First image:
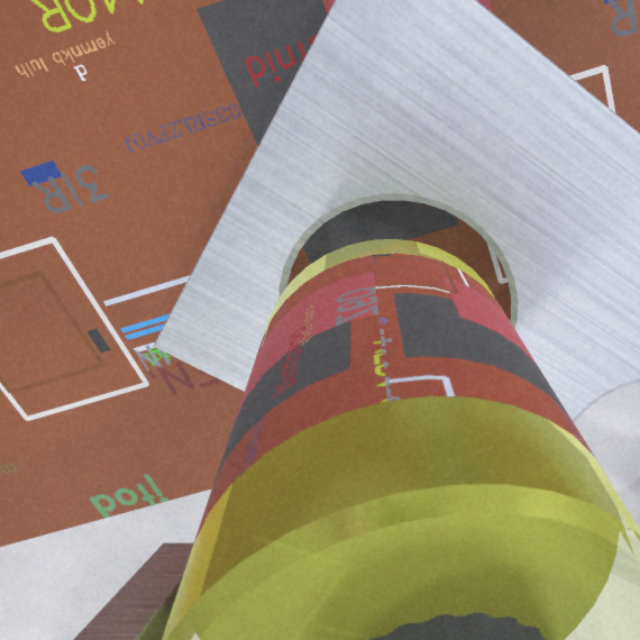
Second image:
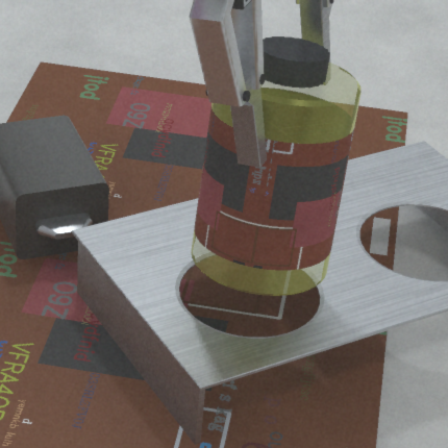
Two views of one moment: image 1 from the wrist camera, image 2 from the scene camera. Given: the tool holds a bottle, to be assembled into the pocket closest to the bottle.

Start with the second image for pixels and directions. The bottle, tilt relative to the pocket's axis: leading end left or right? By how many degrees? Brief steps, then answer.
Leading end at [258, 263]
50 mm back along its center line: [274, 168]
If it were straight, that would be at [268, 174]
The difference has a component of 5.4 px right
At about 2.19 px/mm, that's 5.4 / 2.19 = 2.5 mm
Its back end leans asin(2.5 / 50) = 3° that way, so its leading end points left
=> left, 3 degrees
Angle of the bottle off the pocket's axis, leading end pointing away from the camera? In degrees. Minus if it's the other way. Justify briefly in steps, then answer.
Leading end at [258, 263]
50 mm back along its center line: [274, 168]
If it were straight, that would be at [268, 174]
The difference has a component of 8.5 px away from the camera
At about 1.16 px/mm, that's 8.5 / 1.16 = 7.3 mm
Its back end leans asin(7.3 / 50) = 8° that way, so its leading end points toward the camera
=> -8
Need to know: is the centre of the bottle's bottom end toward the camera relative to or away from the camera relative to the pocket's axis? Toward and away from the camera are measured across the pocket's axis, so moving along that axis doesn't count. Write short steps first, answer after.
The second image: leading end at [258, 263], pocket at [249, 291]
The first image: leading end at [390, 350], pocket at [400, 312]
Let g be the gap along the axis, d the offset away from the second image's camera, and s the offset to the right in the second image
s ≈ 2.7 mm
In the second image it looks 13.4 mm out along the axis: 0.8 g + 0.6 d = 13.4
In the first image it looks -0.7 mm across the axis (right is positive): 0.83 d + 0.55 s = -0.7
Solving: g = 18.7 mm, d = -2.6 mm
=> toward
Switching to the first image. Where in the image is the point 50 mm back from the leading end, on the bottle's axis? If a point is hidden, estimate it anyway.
[405, 466]
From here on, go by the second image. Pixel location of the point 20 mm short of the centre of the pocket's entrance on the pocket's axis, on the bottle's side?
[253, 257]
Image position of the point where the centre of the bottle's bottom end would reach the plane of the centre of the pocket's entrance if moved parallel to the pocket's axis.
[255, 295]
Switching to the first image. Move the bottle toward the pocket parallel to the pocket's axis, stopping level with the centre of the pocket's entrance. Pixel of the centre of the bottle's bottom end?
[396, 322]
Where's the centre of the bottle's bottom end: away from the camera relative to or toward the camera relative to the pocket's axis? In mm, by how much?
away, 3.7 mm
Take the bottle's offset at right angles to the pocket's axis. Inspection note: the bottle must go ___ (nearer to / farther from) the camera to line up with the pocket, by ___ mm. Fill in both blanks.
Nearer to, 3.7 mm
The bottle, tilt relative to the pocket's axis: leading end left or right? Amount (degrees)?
left, 9 degrees
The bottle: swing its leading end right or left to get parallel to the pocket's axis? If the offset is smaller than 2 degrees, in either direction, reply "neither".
right
